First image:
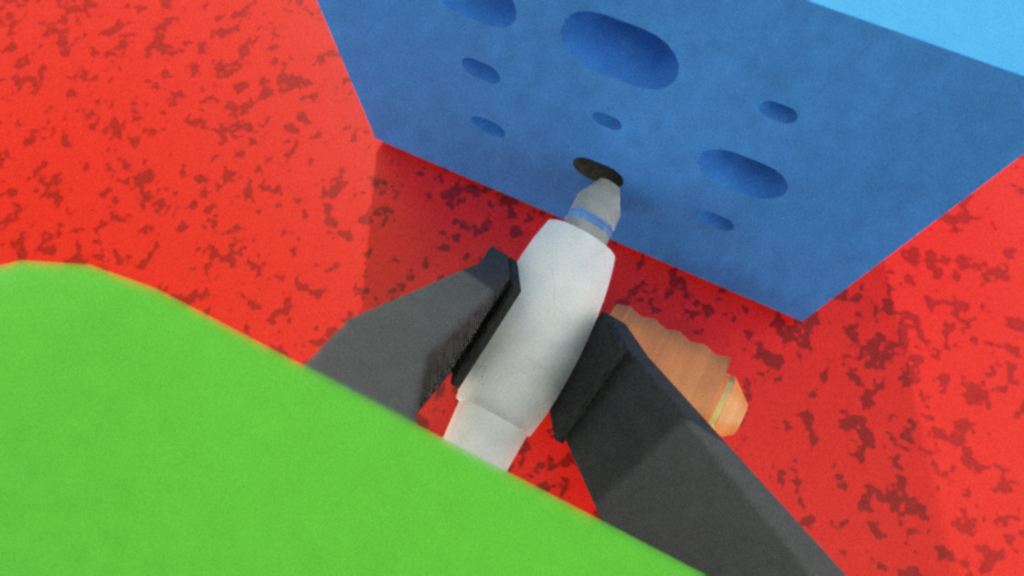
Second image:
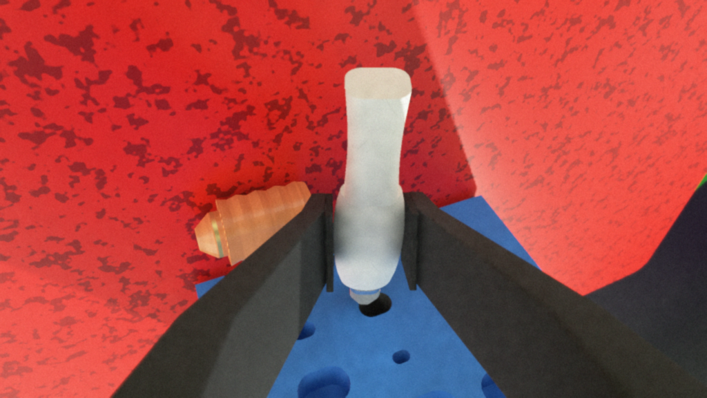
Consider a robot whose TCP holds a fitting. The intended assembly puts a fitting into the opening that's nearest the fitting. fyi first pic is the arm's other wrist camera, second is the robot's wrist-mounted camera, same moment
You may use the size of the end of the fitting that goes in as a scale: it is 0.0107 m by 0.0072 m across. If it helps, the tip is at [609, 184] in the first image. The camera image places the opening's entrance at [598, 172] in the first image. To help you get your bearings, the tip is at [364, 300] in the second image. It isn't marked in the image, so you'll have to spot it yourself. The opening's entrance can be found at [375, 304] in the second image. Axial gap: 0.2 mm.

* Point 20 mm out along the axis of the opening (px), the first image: [560, 248]
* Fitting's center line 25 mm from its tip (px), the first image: [561, 279]
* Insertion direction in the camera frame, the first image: [0.44, -0.86, 0.27]
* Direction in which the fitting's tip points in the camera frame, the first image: [0.44, -0.85, 0.28]
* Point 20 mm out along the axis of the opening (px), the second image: [377, 272]
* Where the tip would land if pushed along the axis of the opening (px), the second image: [364, 300]
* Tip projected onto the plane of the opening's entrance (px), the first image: [609, 184]
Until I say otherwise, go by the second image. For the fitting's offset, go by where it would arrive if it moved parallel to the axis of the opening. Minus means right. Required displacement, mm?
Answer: -4.1 mm
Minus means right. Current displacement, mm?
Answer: 4.1 mm
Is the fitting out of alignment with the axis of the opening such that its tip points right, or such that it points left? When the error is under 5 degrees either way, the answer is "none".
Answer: none
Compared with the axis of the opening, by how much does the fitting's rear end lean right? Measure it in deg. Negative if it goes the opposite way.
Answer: 1
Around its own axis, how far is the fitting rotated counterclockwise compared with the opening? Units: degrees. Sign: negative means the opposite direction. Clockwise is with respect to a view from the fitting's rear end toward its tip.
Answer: -21
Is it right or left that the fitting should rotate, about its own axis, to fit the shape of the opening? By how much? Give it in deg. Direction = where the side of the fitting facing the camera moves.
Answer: 21 degrees right
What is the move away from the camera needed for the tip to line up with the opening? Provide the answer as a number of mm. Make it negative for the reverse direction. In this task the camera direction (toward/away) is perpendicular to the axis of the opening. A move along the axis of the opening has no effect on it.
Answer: -1.4
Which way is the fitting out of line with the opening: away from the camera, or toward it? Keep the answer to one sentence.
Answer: It is out of line away from the camera.
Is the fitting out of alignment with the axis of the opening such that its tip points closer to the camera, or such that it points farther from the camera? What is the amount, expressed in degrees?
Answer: 1 degree farther
